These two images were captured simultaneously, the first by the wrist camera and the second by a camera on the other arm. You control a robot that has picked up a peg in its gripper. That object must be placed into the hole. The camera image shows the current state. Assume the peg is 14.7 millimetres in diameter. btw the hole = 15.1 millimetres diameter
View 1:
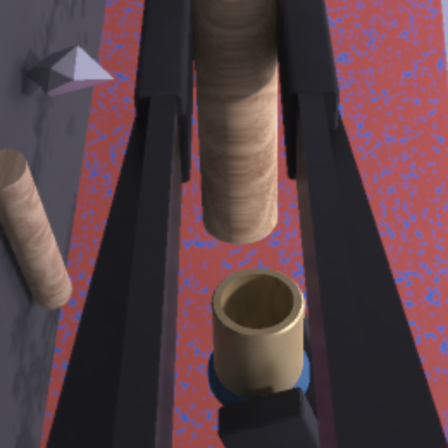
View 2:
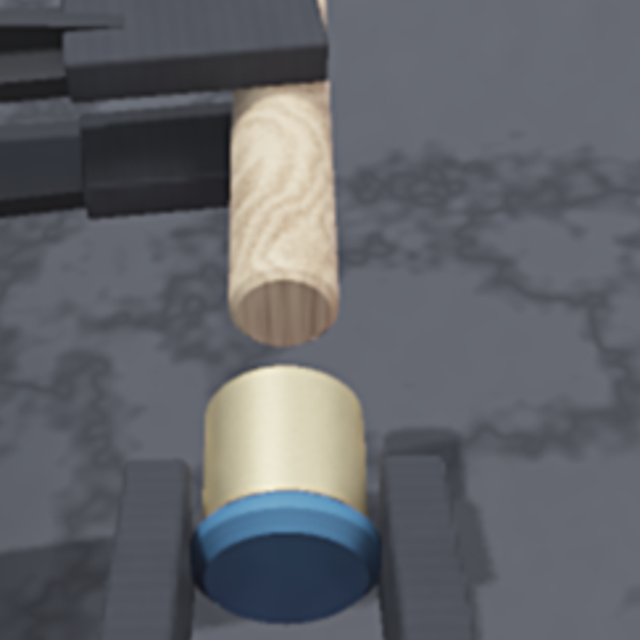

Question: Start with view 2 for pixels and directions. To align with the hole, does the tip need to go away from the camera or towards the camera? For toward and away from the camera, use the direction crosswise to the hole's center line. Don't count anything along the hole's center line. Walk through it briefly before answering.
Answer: View 2: tip at (284, 313), hole at (284, 418)
View 1: tip at (240, 221), hole at (257, 300)
Let g be the gap along the axis, d the offset away from view 2's camera, and s the offset to the right in view 2
s ≈ 0.2 mm
In view 2 it looks 14.0 mm out along the axis: 0.76 g - 0.65 d = 14.0
In view 1 it looks -3.2 mm across the axis (right is positive): -1.0 d - 0.02 s = -3.2
Solving: g = 21.2 mm, d = 3.2 mm
So: Towards
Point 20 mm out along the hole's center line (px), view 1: (256, 227)
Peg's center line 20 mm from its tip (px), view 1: (237, 140)
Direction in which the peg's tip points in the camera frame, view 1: [0.02, 0.88, 0.48]
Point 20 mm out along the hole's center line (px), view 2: (282, 302)
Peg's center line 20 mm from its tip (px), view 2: (282, 212)
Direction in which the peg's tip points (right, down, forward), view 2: [0.01, 0.80, -0.60]
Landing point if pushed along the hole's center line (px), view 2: (285, 435)
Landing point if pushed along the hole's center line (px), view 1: (242, 300)
